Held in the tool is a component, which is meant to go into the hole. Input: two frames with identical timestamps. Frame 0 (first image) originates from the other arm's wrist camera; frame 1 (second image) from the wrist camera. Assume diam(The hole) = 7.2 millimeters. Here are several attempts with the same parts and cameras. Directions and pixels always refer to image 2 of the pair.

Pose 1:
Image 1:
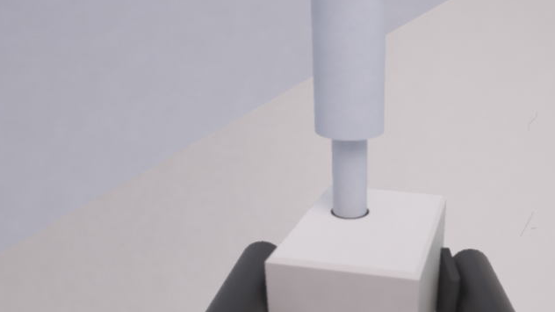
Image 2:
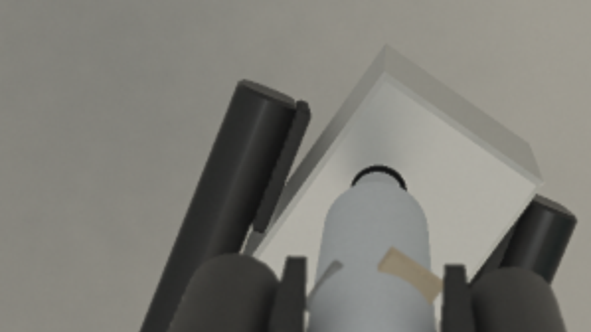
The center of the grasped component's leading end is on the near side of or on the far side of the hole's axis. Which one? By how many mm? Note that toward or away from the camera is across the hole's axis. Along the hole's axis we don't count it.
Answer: 0.4 mm to the far side

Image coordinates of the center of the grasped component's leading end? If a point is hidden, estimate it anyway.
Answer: (377, 195)

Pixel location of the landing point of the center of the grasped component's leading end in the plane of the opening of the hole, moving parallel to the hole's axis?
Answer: (377, 195)

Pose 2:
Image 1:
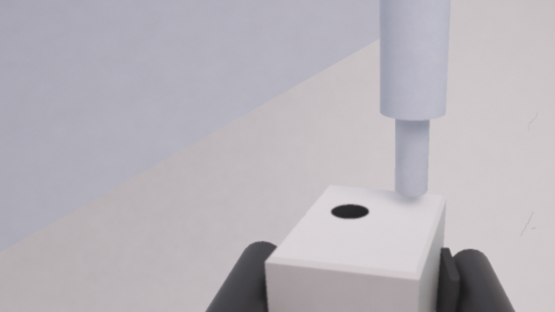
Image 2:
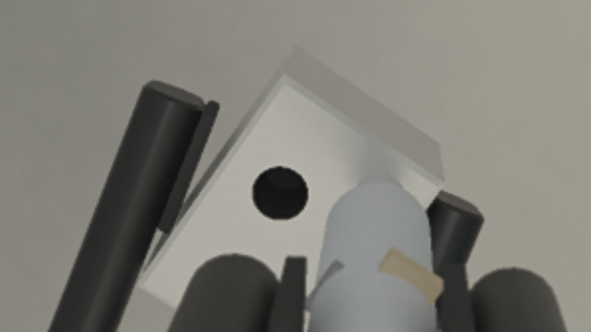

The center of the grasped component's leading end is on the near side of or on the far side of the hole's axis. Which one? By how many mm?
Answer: 2.1 mm to the near side

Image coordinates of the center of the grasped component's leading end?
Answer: (379, 196)

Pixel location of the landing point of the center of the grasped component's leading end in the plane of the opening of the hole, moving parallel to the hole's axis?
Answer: (379, 191)

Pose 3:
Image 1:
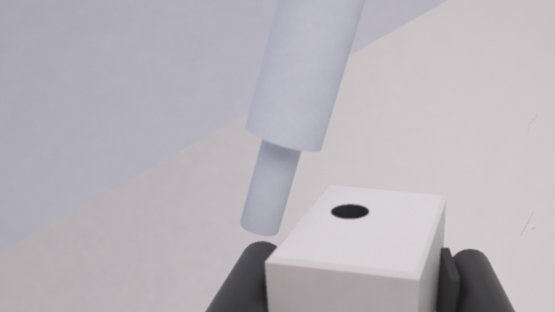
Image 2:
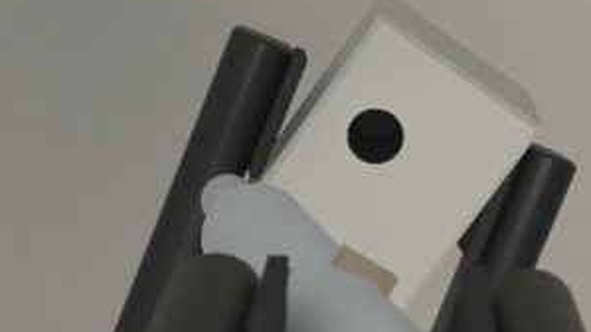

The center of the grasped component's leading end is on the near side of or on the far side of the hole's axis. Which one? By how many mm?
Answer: 11.8 mm to the far side

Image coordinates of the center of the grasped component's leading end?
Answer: (226, 198)

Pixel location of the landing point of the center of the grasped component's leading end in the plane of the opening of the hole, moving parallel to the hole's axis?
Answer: (228, 192)
